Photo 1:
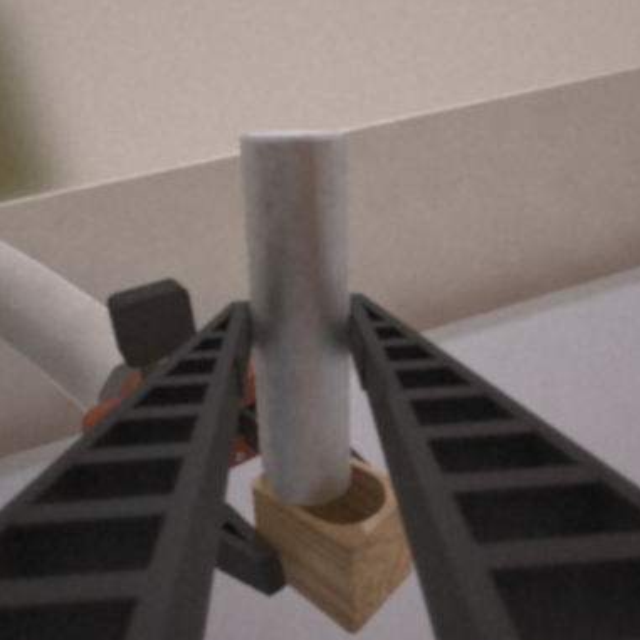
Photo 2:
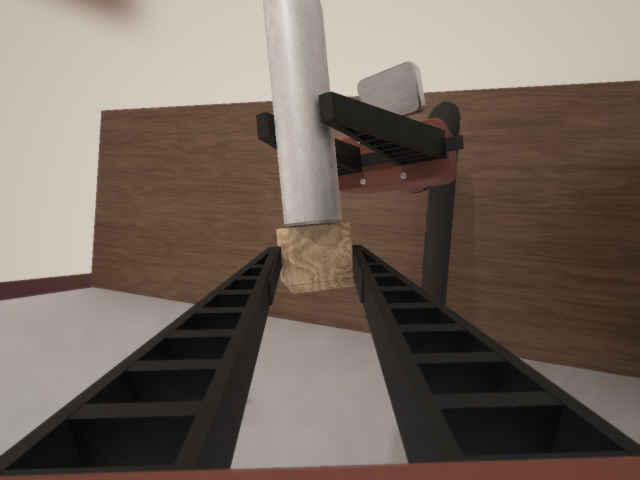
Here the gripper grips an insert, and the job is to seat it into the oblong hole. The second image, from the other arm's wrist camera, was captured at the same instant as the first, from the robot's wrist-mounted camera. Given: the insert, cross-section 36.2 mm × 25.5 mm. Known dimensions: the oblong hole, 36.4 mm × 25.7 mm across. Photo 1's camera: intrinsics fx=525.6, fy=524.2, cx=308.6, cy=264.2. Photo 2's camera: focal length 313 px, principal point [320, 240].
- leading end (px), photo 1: [304, 469]
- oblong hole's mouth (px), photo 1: [329, 485]
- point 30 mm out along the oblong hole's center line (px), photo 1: [325, 398]
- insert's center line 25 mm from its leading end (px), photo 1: [301, 400]
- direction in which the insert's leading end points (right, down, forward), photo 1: [0.03, 0.96, 0.28]
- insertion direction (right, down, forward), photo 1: [0.05, 0.96, 0.26]
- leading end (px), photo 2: [314, 224]
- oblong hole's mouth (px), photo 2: [310, 226]
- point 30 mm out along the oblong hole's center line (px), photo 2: [305, 168]
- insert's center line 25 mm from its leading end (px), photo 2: [309, 173]
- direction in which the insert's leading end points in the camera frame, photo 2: [0.09, 1.00, 0.02]
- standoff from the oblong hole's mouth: 0.6 mm
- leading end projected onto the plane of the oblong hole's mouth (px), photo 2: [314, 226]
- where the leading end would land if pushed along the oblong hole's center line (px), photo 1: [304, 470]

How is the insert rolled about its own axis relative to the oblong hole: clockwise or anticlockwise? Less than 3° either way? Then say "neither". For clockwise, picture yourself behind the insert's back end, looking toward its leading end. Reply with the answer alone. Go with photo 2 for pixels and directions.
clockwise

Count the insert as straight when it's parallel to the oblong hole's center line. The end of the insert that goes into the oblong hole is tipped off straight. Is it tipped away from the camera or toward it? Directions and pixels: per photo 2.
toward

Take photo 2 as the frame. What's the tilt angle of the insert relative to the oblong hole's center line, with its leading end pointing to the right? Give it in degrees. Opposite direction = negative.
0

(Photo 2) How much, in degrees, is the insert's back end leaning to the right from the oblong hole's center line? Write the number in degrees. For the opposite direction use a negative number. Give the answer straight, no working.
0

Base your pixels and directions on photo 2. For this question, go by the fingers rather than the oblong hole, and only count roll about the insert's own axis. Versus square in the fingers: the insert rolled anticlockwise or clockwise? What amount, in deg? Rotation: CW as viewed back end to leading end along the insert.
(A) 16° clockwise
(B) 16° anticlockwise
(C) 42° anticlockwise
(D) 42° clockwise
B

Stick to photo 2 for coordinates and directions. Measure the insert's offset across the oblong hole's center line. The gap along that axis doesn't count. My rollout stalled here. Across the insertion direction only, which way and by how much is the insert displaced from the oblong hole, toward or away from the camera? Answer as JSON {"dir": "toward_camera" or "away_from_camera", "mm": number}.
{"dir": "toward_camera", "mm": 10.8}
